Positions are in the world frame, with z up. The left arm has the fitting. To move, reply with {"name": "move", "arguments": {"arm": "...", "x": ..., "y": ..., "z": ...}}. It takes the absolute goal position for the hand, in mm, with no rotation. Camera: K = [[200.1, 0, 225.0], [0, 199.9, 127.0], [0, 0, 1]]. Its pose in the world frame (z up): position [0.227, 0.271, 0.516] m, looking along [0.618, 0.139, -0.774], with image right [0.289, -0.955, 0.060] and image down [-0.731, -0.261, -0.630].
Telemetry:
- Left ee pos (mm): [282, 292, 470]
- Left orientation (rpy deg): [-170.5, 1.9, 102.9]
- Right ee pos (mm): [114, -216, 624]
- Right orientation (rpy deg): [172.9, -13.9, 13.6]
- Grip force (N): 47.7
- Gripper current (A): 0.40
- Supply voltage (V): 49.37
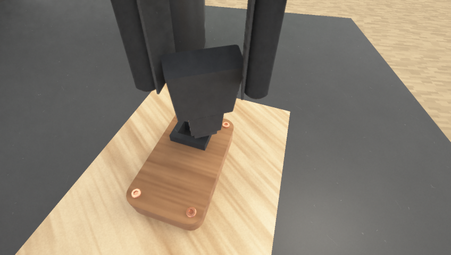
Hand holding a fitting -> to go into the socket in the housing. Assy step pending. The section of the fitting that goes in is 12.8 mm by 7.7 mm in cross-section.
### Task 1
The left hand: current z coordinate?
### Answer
470

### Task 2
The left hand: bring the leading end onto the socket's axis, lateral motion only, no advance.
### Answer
{"name": "move", "arguments": {"arm": "left", "x": 281, "y": 299, "z": 470}}

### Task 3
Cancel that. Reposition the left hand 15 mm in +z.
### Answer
{"name": "move", "arguments": {"arm": "left", "x": 282, "y": 292, "z": 485}}
